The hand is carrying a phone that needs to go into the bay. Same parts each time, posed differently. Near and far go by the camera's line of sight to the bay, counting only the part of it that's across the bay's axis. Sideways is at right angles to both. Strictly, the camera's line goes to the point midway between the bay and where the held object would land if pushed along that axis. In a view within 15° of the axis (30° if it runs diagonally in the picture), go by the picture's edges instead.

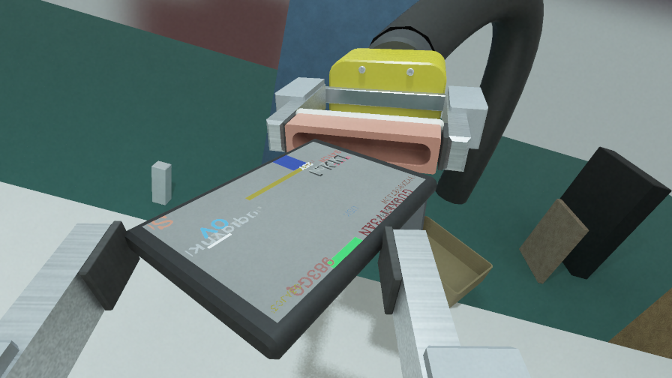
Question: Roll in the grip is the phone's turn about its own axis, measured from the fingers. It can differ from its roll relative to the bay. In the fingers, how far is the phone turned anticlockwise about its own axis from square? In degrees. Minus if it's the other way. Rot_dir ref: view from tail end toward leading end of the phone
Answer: 0
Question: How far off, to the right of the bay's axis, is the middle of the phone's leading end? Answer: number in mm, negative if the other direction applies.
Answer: +7.6
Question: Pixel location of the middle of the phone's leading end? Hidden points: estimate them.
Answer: (369, 162)
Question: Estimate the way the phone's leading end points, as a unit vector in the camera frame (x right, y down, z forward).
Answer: [0.59, -0.42, 0.69]
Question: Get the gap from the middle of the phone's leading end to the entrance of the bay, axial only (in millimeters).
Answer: 13.2 mm

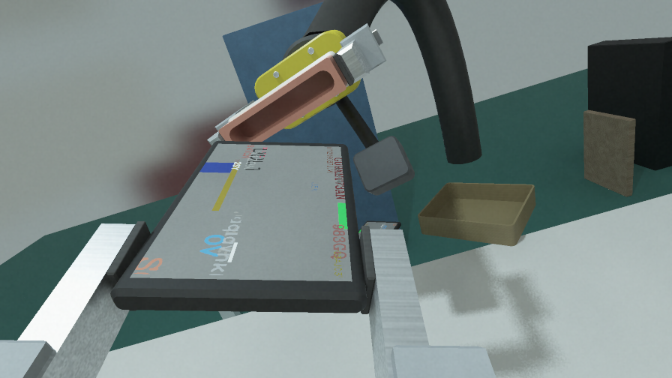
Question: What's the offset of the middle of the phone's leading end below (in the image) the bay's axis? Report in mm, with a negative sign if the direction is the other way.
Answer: +11.6
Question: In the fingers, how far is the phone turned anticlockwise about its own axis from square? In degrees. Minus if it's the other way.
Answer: 0
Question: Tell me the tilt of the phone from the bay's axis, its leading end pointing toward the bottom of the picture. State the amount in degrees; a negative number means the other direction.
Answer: -5
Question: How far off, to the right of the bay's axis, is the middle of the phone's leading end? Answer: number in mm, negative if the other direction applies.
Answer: +7.1
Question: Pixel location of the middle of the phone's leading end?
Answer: (281, 148)
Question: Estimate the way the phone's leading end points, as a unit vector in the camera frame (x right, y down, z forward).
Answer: [-0.01, -0.53, 0.85]
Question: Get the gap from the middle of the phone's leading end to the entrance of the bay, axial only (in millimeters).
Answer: 30.6 mm

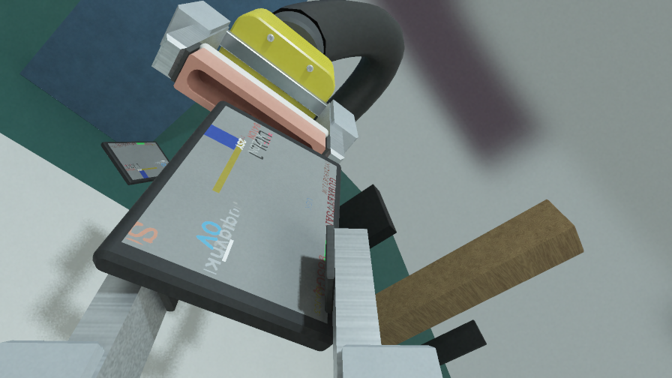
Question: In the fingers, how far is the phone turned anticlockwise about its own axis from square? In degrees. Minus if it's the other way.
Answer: -29
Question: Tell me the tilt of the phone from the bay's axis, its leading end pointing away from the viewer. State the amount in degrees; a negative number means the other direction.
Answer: -5
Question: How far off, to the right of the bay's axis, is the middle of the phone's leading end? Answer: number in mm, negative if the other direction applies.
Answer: +16.3
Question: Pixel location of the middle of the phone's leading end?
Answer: (281, 139)
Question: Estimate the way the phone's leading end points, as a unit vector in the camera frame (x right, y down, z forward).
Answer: [0.05, -0.59, 0.81]
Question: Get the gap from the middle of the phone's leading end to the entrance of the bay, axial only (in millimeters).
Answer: 9.6 mm

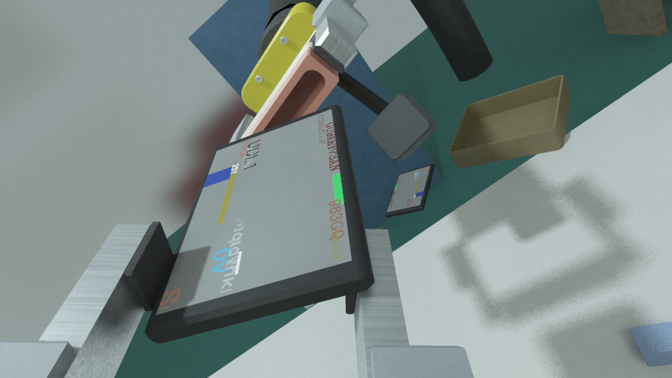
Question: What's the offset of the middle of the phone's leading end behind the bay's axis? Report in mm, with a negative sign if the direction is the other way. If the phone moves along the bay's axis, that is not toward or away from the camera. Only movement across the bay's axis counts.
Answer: -3.3
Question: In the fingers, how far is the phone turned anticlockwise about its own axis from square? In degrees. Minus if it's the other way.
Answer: +22
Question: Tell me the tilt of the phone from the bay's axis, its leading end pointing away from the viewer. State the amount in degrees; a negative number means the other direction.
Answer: -4
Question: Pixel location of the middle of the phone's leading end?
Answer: (276, 132)
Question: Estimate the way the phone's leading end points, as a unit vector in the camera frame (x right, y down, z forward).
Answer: [-0.05, -0.63, 0.77]
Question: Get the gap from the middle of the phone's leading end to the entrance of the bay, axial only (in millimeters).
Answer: 12.2 mm
